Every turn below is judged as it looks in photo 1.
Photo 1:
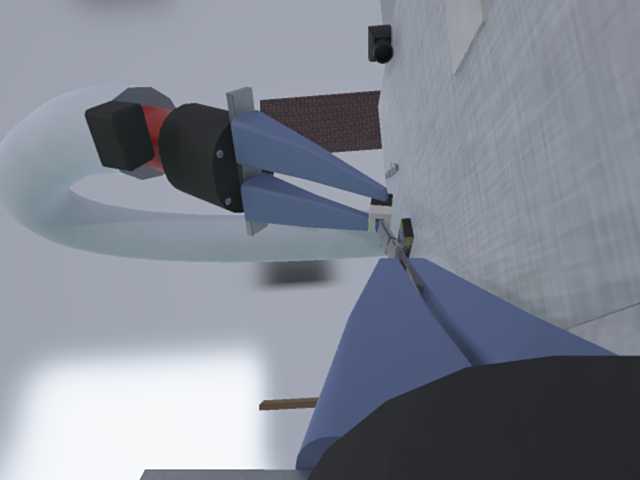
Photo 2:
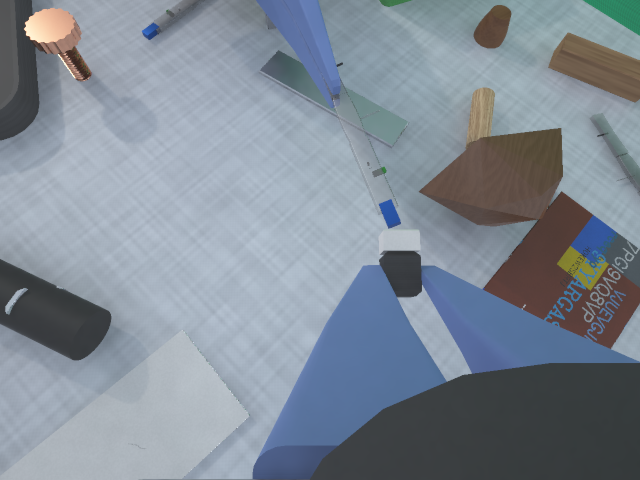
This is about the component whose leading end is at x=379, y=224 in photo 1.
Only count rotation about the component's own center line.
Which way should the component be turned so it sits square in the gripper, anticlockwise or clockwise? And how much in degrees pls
Anticlockwise, 12.6 degrees
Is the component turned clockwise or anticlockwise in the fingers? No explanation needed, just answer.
Clockwise
